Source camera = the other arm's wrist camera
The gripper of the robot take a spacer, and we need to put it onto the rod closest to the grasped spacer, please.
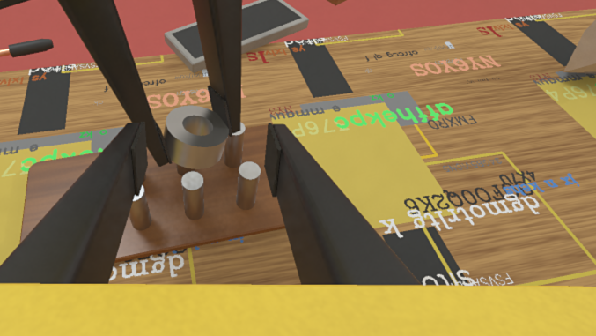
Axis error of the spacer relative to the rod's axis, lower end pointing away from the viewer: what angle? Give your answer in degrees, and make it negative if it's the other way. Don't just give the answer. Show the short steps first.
Lower end at (192, 147)
10 mm back along its center line: (196, 130)
If it were straight, that would be at (191, 132)
The difference has a component of 2.5 px away from the viewer
At about 1.79 px/mm, that's 2.5 / 1.79 = 1.4 mm
Its back end leans asin(1.4 / 10) = 8° that way, so its lower end points toward the viewer
Final answer: -8

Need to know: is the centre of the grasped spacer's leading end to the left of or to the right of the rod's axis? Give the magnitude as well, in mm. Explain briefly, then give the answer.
Lower end at (192, 147), rod at (192, 180)
Gap along the axis ≈ 32.3 mm
Pushed straight on, it lands at (194, 187)
Its miss has a component of 1.9 px to the right
Scale that way ≈ 1.97 px/mm
Offset = 1.9 / 1.97 = 1.0 mm
Final answer: Right, 1.0 mm

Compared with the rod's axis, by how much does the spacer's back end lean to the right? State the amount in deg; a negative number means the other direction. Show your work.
Lower end at (192, 147)
10 mm back along its center line: (196, 130)
If it were straight, that would be at (191, 132)
The difference has a component of 5.3 px to the right
At about 2.38 px/mm, that's 5.3 / 2.38 = 2.2 mm
Its back end leans asin(2.2 / 10) = 13° that way, so its lower end points to the left
Final answer: 13

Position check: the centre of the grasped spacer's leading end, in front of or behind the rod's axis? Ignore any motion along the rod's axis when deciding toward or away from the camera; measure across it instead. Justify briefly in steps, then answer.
Lower end at (192, 147), rod at (192, 180)
Gap along the axis ≈ 32.3 mm
Pushed straight on, it lands at (194, 187)
Its miss has a component of 6.9 px toward the viewer
Scale that way ≈ 1.66 px/mm
Offset = 6.9 / 1.66 = 4.2 mm
Final answer: In front
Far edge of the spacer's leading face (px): (190, 127)
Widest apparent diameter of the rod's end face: 22 px
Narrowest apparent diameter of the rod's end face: 18 px
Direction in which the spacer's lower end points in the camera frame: [-0.21, 0.74, 0.64]
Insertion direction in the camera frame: [0.00, 0.64, 0.77]
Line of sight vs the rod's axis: 34 degrees
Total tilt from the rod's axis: 15 degrees
